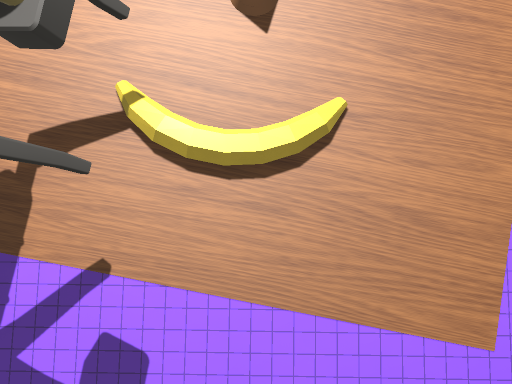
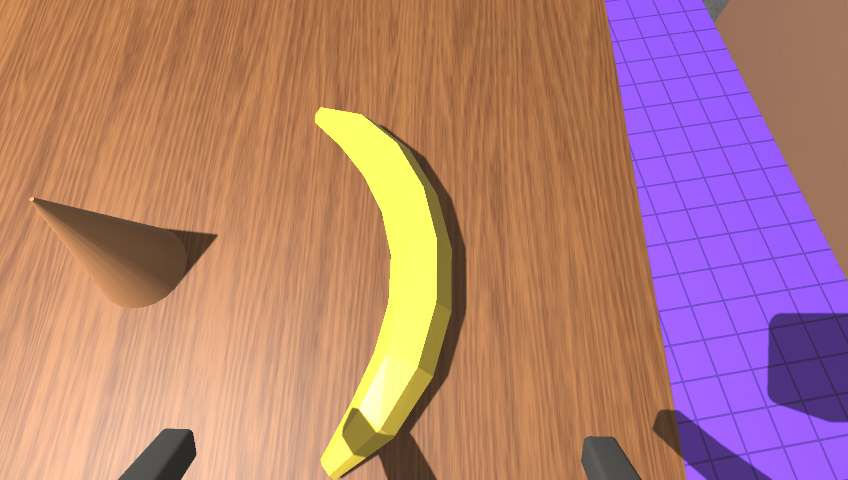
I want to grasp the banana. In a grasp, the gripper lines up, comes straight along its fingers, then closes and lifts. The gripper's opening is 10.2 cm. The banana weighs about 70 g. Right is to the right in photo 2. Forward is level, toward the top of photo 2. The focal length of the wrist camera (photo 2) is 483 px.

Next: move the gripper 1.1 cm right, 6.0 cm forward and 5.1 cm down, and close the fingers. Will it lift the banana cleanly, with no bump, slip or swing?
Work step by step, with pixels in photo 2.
Open fingertips: [303, 282] and [554, 286]
Their height above the table: 2.9 cm
Way in: clear.
Between the pads: nothing. They close 0.3 cm short of it.
Answer: No

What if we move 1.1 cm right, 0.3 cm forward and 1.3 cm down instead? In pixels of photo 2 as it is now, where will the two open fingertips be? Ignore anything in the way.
[254, 432] and [605, 438]

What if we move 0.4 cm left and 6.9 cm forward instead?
[222, 208] and [543, 212]

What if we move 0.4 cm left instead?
[179, 443] and [566, 450]

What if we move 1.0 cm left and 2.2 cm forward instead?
[175, 357] and [538, 363]
